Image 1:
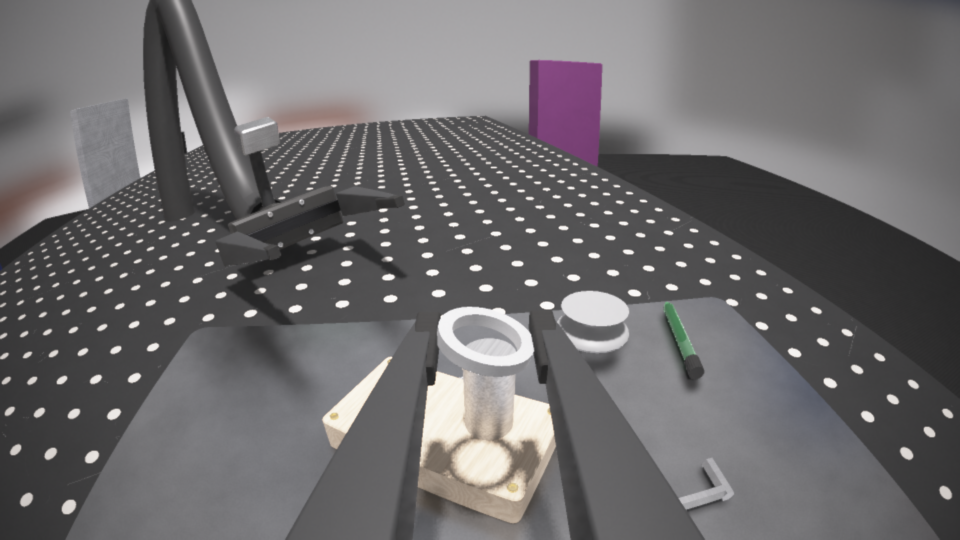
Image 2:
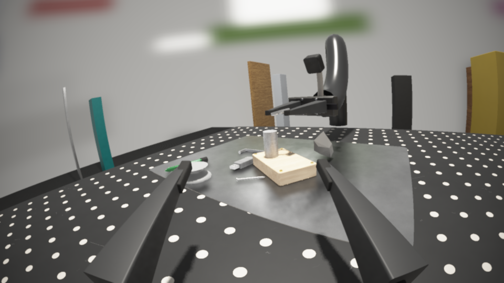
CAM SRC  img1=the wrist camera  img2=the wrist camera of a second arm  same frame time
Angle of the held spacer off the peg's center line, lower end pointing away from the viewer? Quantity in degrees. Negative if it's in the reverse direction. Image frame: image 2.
-9
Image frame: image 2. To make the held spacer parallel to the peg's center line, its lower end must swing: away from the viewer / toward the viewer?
away
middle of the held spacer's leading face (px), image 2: (280, 113)
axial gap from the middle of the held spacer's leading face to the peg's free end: 25 mm
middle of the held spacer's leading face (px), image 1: (483, 345)
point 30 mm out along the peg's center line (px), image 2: (268, 112)
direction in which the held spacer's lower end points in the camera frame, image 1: [-0.23, 0.88, 0.42]
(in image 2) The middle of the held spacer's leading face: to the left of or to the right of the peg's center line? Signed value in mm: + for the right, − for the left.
20
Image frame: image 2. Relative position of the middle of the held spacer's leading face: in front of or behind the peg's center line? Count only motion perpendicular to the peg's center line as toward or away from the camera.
behind
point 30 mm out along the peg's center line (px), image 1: (489, 291)
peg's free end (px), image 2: (269, 131)
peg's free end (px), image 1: (489, 353)
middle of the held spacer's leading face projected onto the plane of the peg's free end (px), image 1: (484, 400)
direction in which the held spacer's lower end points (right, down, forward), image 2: [0.27, 0.96, 0.05]
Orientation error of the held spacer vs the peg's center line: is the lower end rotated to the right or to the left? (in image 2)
right
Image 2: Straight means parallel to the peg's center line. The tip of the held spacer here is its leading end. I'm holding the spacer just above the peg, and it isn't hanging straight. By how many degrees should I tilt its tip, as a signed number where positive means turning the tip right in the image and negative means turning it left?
-11°
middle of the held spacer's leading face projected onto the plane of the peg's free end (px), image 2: (281, 128)
